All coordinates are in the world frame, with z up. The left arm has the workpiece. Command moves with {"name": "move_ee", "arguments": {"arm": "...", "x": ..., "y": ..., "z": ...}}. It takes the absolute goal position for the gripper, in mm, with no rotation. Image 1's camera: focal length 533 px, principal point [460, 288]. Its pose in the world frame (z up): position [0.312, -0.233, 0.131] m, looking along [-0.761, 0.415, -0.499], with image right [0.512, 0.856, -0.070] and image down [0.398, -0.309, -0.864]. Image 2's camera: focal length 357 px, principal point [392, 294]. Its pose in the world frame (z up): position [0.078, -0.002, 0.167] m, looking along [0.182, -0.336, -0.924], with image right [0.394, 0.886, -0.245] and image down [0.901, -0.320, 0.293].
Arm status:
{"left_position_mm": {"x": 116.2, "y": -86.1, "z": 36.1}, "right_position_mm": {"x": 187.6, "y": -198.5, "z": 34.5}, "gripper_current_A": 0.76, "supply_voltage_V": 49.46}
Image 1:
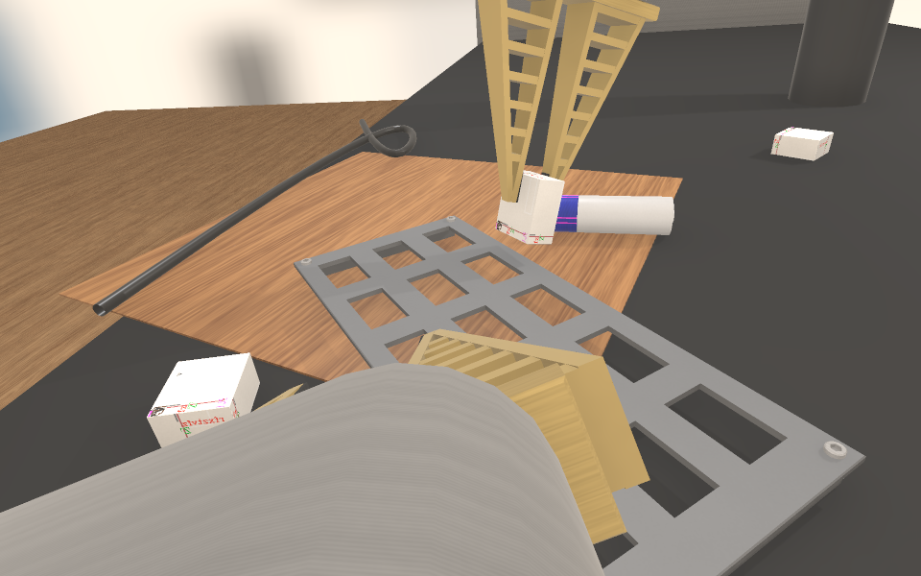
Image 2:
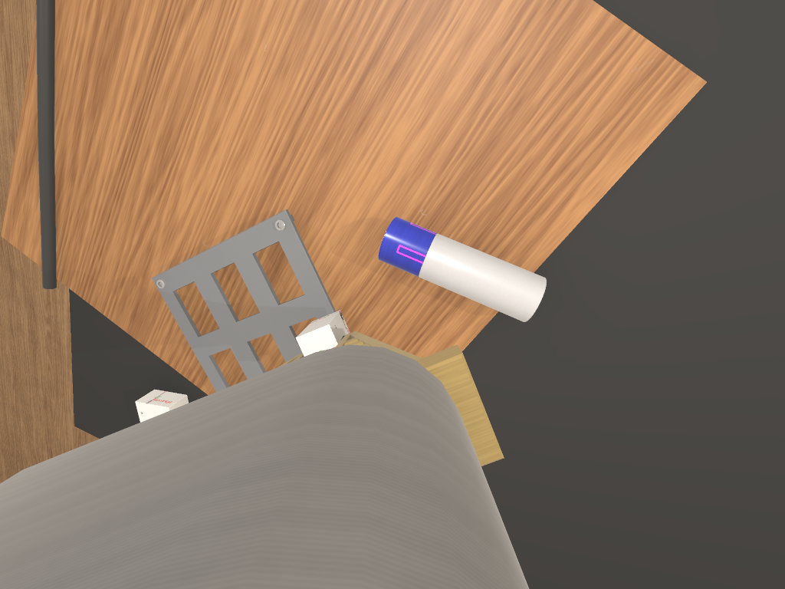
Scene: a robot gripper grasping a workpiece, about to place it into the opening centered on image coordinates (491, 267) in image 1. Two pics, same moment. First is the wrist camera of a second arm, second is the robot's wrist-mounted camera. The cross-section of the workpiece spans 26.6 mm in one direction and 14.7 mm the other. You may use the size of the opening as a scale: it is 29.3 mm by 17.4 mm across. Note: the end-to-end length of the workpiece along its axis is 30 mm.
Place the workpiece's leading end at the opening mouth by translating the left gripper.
{"name": "move_ee", "arguments": {"arm": "left", "x": 117.8, "y": -106.1, "z": 26.4}}
